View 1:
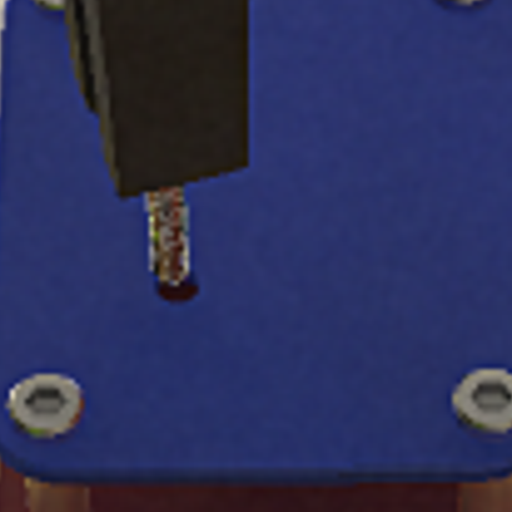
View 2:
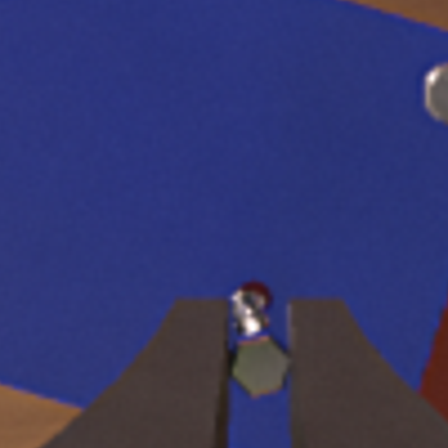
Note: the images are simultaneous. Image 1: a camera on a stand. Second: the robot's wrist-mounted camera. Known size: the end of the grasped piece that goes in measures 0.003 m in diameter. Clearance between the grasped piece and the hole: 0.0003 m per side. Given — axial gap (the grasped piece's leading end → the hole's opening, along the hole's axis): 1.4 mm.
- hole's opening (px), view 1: [177, 285]
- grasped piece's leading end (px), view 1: [170, 270]
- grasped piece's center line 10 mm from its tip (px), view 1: [166, 198]
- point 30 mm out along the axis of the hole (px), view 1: [157, 45]
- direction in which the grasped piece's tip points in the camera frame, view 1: [0.09, 0.68, 0.72]
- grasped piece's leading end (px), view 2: [248, 305]
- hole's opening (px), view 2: [253, 299]
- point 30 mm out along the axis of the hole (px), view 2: [252, 378]
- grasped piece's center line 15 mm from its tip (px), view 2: [255, 341]
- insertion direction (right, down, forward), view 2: [0.00, -0.12, 0.99]
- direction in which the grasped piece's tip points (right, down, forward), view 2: [-0.05, -0.12, 0.99]
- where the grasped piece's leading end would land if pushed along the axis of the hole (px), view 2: [248, 302]
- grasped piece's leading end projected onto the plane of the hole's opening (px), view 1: [171, 280]
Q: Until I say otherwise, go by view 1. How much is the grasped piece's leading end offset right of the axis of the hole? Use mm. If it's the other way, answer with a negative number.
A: -0.4
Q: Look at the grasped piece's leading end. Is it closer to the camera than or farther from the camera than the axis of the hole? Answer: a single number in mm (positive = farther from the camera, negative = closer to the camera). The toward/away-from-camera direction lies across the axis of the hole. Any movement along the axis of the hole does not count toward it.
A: 0.5
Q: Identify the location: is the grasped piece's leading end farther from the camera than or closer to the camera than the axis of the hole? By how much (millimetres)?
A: 0.5 mm farther
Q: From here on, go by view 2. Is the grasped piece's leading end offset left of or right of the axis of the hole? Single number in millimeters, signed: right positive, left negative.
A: -0.6
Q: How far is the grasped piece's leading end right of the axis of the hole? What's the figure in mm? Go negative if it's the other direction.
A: -0.6
